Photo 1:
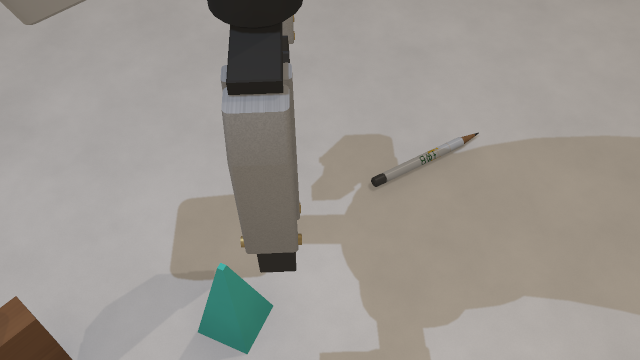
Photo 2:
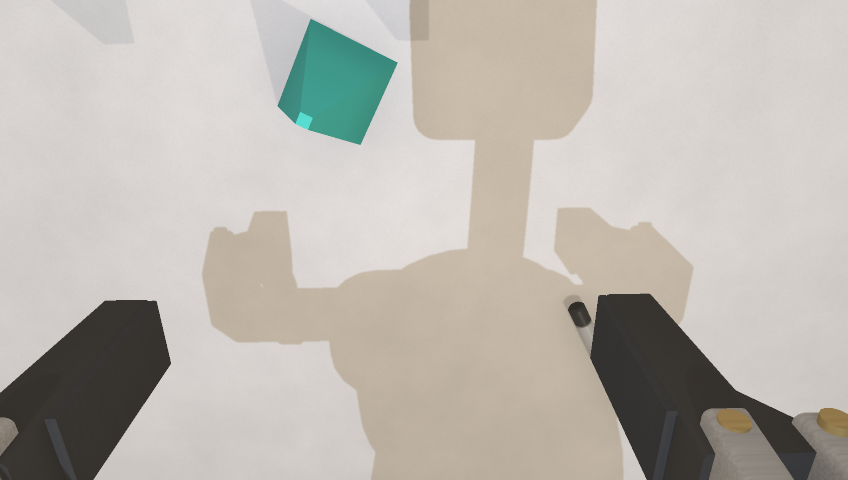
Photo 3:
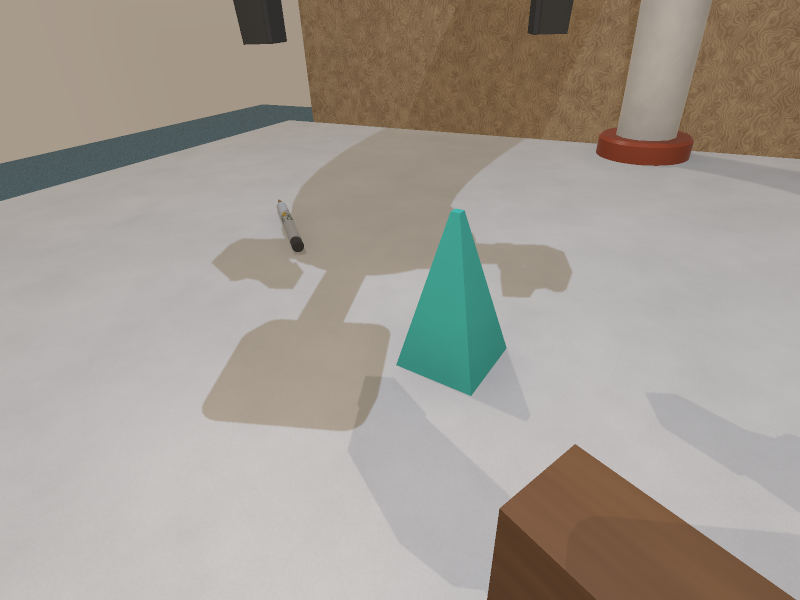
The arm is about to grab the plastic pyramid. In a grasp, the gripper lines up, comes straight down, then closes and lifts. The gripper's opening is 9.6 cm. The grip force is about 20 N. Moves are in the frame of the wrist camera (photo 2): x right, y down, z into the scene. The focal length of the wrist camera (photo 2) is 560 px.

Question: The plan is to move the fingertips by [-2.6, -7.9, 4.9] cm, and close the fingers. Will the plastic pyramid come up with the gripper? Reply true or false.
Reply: false

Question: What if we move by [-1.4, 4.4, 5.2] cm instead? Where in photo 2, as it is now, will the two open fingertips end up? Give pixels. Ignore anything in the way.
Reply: [197, 444] and [500, 440]

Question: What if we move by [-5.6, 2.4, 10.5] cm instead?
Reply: [147, 348] and [381, 345]

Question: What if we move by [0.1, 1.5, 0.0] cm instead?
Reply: [169, 399] and [598, 394]

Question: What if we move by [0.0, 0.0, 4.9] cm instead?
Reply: [237, 306] and [546, 302]

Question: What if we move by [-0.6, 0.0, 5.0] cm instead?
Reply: [219, 305] and [525, 302]

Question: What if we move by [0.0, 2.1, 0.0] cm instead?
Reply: [164, 425] and [593, 420]

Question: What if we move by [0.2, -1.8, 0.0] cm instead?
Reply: [175, 253] and [604, 248]
